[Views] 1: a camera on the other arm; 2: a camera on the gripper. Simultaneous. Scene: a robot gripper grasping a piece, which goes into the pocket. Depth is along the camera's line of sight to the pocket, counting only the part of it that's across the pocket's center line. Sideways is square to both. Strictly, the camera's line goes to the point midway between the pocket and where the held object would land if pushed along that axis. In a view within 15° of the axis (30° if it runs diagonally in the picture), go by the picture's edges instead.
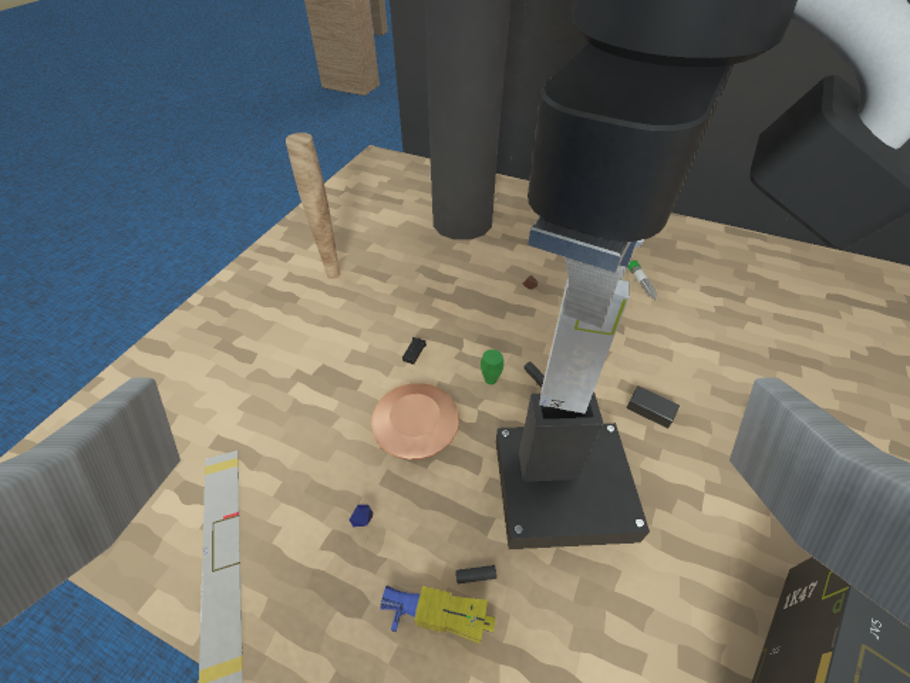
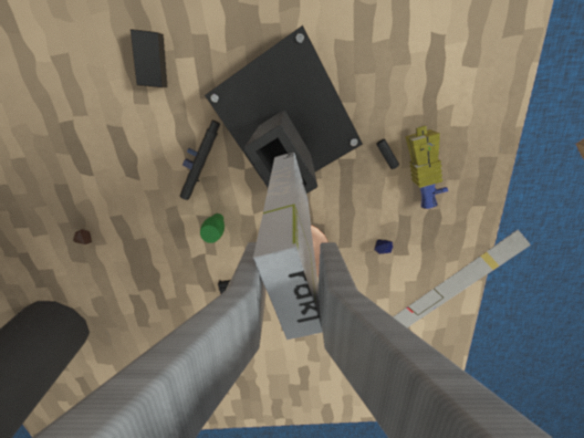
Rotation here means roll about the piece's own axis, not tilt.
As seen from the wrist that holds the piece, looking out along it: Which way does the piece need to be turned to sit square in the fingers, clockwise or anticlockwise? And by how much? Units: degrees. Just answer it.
Clockwise, 16°

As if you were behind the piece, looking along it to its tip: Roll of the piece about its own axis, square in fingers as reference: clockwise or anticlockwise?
Anticlockwise
